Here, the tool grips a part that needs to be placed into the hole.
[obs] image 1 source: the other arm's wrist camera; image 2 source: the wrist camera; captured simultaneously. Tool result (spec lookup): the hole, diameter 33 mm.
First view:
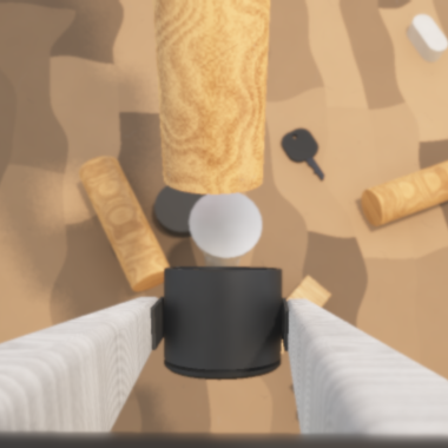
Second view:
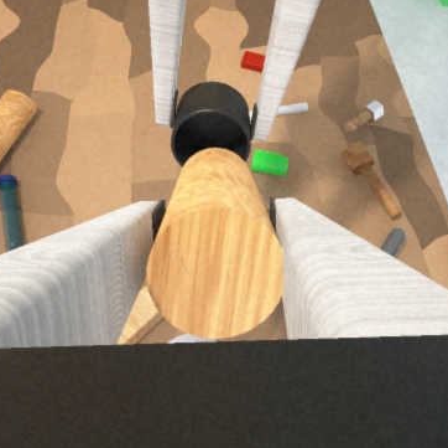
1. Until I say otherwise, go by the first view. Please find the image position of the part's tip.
(213, 179)
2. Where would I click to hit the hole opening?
(223, 268)
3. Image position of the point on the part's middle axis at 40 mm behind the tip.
(212, 28)
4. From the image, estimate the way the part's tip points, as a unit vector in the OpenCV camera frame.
[-0.04, 0.88, 0.47]
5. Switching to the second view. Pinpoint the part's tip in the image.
(215, 184)
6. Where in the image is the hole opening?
(210, 146)
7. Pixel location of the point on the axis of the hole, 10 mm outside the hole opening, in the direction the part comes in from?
(209, 158)
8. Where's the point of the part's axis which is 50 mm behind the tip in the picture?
(216, 217)
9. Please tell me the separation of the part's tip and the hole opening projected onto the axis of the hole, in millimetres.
27 mm
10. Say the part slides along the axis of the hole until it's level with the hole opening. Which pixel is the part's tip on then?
(217, 149)
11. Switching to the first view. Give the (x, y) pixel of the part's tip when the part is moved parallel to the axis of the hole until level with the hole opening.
(213, 267)
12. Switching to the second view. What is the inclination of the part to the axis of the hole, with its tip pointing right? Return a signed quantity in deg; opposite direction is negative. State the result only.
-0.5
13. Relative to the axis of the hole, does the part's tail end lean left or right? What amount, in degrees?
Right, 0.5°
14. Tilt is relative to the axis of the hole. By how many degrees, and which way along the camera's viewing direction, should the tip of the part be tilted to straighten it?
24.6° toward the camera
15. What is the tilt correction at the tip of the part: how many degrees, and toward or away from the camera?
24.6° toward the camera
